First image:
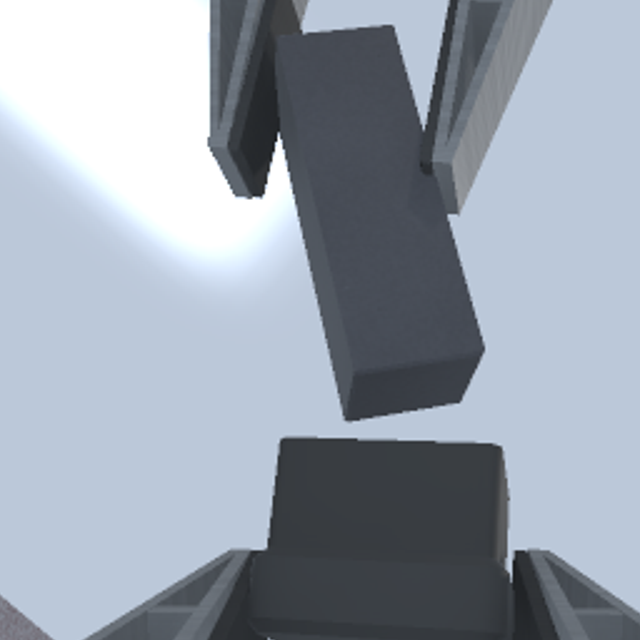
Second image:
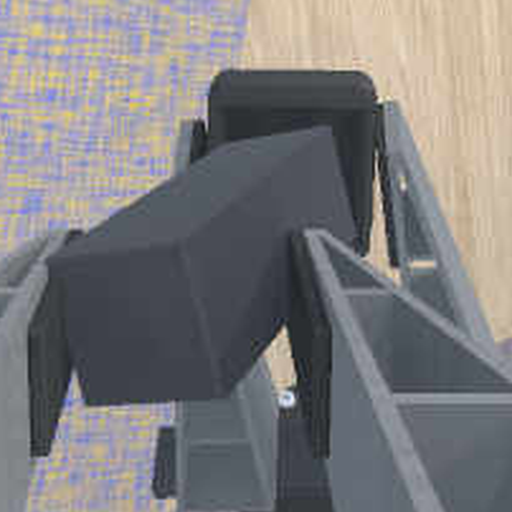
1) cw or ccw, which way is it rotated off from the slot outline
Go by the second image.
ccw
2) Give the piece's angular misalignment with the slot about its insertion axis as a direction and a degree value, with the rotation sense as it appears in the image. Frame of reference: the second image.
anticlockwise 15.0 deg
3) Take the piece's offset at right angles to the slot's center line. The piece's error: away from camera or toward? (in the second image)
Toward the camera.
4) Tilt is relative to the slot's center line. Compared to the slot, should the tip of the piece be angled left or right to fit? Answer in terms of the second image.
Left.
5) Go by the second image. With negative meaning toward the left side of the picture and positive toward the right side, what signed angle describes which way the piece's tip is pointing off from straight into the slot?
+17.3°
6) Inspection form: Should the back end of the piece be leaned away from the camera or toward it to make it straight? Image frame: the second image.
The back end should be leaned 1.7° toward the camera.
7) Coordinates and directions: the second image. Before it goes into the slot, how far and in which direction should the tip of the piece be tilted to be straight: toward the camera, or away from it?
1.7° away from the camera
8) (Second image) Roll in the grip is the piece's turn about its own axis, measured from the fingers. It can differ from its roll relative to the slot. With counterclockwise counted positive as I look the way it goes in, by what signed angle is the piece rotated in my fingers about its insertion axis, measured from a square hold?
15.3°
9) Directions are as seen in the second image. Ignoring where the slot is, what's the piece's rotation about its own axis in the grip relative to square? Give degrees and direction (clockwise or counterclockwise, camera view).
15.3° counterclockwise
